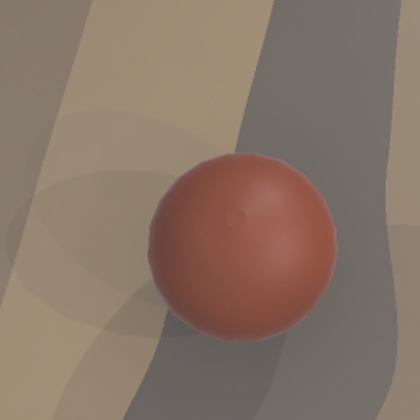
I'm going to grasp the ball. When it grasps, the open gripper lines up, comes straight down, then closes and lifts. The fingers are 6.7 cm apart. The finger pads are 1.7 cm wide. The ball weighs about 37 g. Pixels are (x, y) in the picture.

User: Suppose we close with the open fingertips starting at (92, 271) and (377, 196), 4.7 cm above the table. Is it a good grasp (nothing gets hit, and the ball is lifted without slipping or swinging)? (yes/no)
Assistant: no
